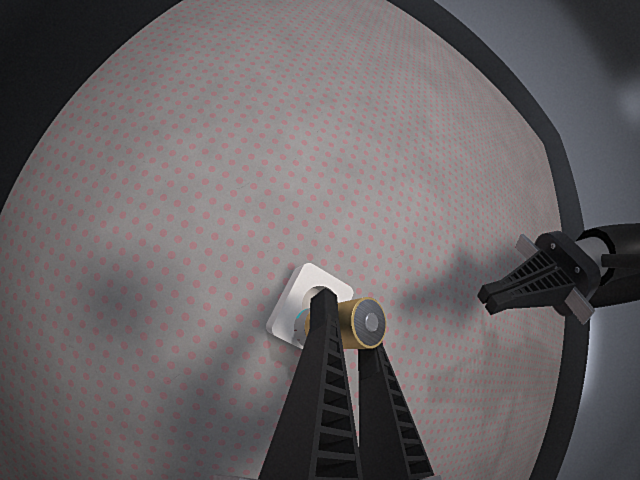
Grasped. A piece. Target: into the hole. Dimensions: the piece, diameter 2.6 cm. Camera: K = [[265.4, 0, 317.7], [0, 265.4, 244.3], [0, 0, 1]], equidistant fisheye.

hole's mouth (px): [320, 305]
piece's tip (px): [311, 328]
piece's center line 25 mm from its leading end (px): [337, 326]
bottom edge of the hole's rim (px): [318, 324]
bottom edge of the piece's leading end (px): [310, 348]
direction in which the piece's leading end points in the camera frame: [-0.61, 0.29, 0.74]
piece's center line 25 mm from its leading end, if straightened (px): [327, 331]
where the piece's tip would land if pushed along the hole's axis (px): [305, 327]

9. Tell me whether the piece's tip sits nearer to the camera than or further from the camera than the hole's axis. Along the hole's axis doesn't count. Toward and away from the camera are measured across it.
nearer

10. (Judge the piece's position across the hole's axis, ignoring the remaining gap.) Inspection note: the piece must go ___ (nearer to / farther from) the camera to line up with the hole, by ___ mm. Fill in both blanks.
Farther from, 9 mm

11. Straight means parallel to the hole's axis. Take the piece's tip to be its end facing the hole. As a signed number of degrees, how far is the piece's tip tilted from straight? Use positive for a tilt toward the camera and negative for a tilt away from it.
+14.8°

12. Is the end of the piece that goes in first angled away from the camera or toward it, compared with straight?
toward

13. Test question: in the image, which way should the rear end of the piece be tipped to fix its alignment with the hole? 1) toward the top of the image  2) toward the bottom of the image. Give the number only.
2
